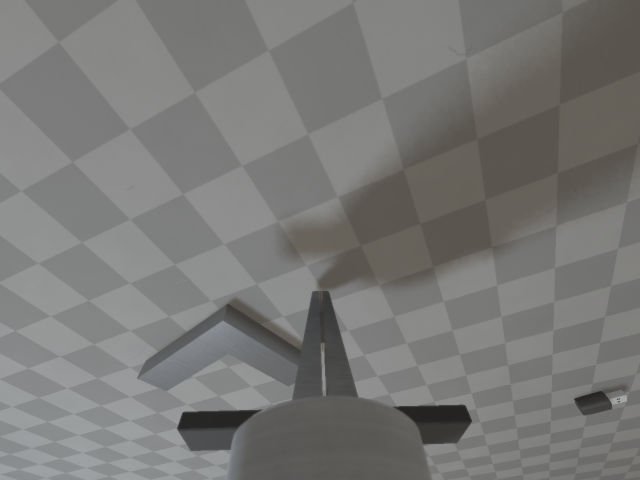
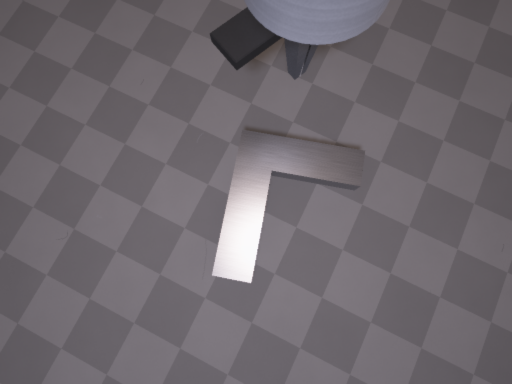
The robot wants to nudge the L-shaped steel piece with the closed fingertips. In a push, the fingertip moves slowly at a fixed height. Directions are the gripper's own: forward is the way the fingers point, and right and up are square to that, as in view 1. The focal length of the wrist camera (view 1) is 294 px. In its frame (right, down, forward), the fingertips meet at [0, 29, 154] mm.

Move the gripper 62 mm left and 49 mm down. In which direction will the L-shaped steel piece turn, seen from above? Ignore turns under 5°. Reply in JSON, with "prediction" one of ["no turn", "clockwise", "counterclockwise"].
{"prediction": "no turn"}

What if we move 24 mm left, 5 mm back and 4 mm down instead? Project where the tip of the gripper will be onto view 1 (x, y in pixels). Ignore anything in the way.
[274, 307]
